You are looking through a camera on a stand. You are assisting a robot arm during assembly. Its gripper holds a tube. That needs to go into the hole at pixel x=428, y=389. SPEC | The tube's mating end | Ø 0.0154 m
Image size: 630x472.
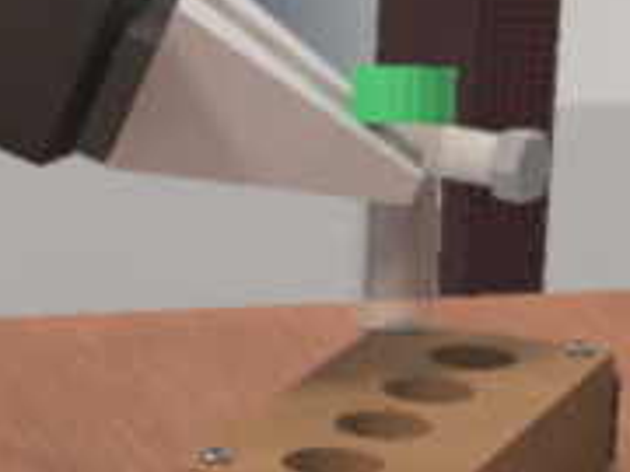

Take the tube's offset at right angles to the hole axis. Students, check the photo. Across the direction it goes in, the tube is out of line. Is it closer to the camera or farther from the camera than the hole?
Farther
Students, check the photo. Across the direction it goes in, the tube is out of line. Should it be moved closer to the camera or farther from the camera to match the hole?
Closer
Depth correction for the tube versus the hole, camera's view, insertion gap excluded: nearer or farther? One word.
nearer
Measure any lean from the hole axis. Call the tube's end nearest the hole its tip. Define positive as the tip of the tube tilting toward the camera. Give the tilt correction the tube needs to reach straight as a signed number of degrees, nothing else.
-11
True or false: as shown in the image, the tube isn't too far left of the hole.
False
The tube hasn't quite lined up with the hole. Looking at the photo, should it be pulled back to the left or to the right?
It should be pulled back to the right.
